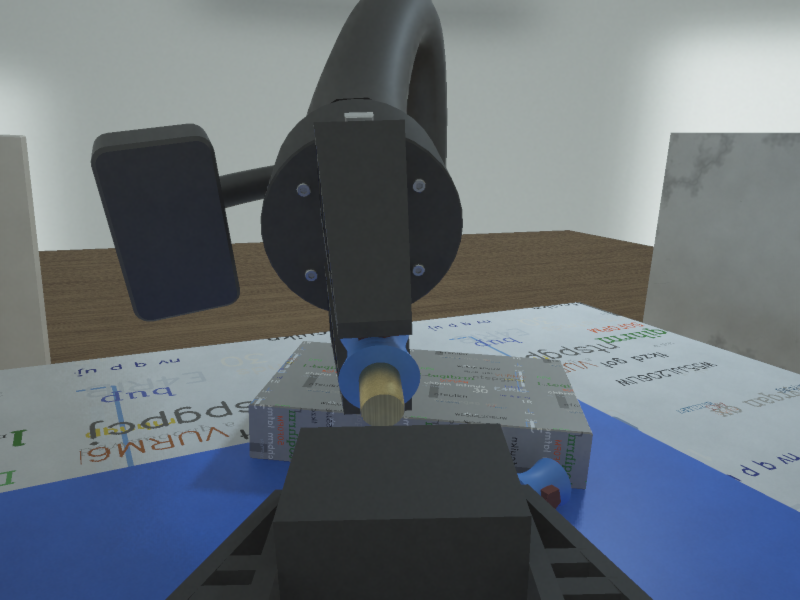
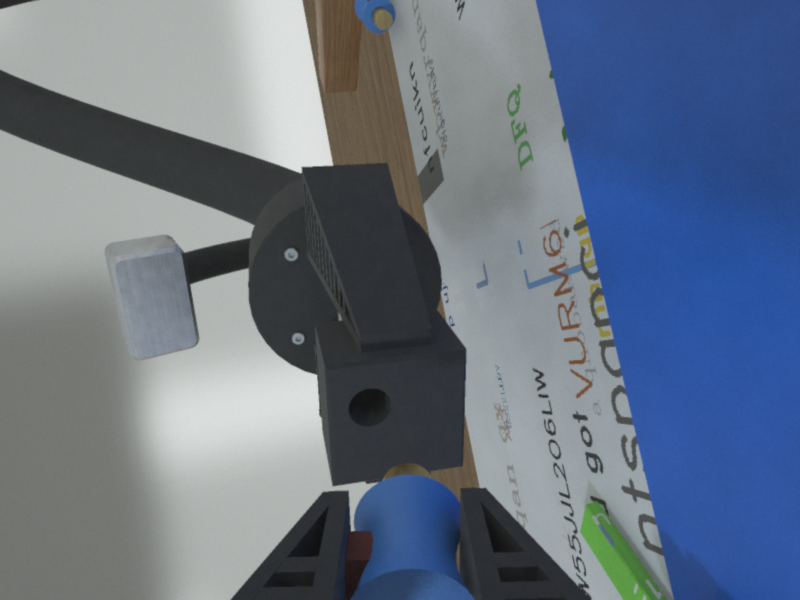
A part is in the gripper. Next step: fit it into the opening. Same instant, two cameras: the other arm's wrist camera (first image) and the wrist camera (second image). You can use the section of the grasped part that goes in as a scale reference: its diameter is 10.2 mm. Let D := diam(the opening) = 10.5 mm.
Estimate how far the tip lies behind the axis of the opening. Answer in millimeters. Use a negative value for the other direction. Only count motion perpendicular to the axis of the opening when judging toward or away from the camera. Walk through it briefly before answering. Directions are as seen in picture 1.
Picture 1: tip at (382, 411), opening at (374, 474)
Picture 2: tip at (407, 484), opening at (370, 407)
Let g be the gap along the axis, d the offset away from picture 1's camera, and s the offset to the right in picture 1
s ≈ 1.1 mm
In picture 1 it looks 13.7 mm out along the axis: 0.55 g - 0.83 d + 0.01 s = 13.7
In picture 2 it looks 2.2 mm across the axis (right is positive): 0.98 d - 0.18 s = 2.2
Solving: g = 28.6 mm, d = 2.4 mm
=> 2.4
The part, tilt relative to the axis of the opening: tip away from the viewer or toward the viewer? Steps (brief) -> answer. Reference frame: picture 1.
Tip at (382, 411)
30 mm back along its center line: (375, 338)
If it were straight, that would be at (384, 359)
The difference has a component of 21.3 px toward the viewer
At about 3.43 px/mm, that's 21.3 / 3.43 = 6.2 mm
Its back end leans asin(6.2 / 30) = 12° that way, so its tip points away from the viewer
=> away
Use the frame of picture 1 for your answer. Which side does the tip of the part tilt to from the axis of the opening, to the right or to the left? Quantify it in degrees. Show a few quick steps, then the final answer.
Tip at (382, 411)
30 mm back along its center line: (375, 338)
If it were straight, that would be at (384, 359)
The difference has a component of 10.1 px to the left
At about 3.69 px/mm, that's 10.1 / 3.69 = 2.7 mm
Its back end leans asin(2.7 / 30) = 5° that way, so its tip points to the right
=> 5° right
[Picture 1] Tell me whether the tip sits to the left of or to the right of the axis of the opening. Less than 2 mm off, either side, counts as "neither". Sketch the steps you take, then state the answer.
Tip at (382, 411), opening at (374, 474)
Gap along the axis ≈ 28.5 mm
Pushed straight in, it lands at (380, 486)
Its miss has a component of 6.2 px to the right
Scale that way ≈ 5.57 px/mm
Offset = 6.2 / 5.57 = 1.1 mm
=> neither
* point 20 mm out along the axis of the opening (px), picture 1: (377, 419)
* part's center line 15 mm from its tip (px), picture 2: (409, 534)
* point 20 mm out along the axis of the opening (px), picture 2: (386, 456)
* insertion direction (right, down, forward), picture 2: [-0.22, -0.35, 0.91]
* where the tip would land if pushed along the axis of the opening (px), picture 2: (380, 409)
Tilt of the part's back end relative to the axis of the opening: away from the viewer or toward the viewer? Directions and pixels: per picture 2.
toward
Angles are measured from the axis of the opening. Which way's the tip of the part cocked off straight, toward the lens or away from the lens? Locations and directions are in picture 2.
Away
